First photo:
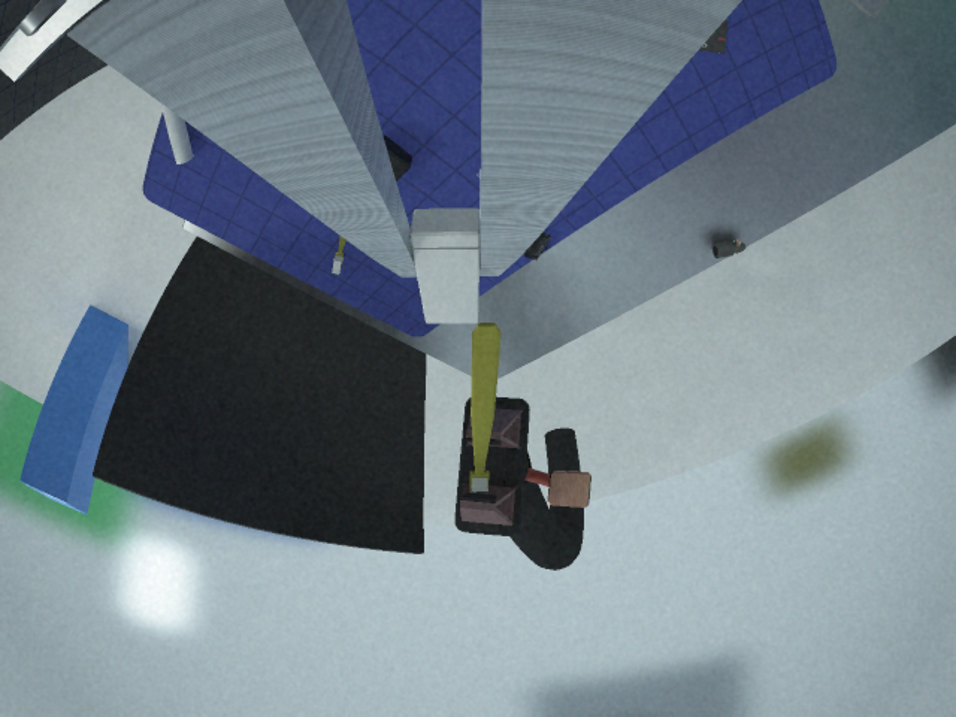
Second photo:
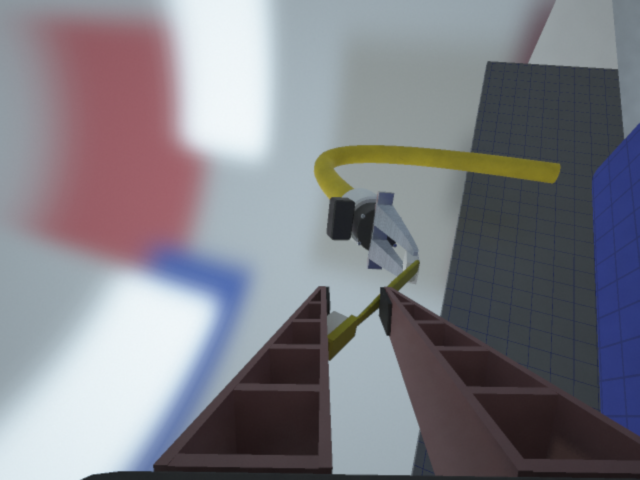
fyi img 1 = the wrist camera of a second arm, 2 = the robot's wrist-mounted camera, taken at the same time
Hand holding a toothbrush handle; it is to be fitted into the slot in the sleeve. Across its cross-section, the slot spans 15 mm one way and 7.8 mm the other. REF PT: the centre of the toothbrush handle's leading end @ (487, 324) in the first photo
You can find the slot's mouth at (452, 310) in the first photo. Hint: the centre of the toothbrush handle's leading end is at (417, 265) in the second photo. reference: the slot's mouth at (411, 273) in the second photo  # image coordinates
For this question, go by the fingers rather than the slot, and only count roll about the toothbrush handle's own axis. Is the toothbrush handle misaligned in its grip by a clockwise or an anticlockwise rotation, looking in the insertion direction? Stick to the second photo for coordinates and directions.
Clockwise
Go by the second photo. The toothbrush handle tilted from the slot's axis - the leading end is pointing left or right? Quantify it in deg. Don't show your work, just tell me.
Right, 20 deg
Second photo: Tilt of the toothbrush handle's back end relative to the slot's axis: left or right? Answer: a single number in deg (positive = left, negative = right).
20
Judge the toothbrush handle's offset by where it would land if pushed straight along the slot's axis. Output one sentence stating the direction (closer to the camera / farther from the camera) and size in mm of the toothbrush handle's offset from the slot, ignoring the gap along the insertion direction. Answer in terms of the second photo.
The toothbrush handle is 11.3 mm closer to the camera.
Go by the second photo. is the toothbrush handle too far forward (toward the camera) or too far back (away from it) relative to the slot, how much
too far forward, 11.3 mm
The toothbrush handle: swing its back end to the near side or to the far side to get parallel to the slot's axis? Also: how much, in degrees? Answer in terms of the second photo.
Far side, 5 deg
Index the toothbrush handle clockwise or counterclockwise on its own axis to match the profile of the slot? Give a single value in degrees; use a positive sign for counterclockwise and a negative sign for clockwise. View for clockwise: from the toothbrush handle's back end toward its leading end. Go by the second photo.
2
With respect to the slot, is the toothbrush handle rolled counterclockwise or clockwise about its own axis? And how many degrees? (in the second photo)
Clockwise, 2 deg
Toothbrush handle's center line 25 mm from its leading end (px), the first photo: (484, 372)
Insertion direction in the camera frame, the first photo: [0.01, -0.46, -0.89]
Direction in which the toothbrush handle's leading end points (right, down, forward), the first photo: [0.02, -0.74, -0.67]
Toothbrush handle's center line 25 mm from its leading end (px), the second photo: (407, 274)
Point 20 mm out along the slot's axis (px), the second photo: (412, 283)
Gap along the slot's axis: 12.0 mm
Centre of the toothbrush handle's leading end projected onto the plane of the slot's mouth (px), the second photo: (417, 259)
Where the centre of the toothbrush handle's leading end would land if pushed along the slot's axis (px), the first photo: (488, 305)
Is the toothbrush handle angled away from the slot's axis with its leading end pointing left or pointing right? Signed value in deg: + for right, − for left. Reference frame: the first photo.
1
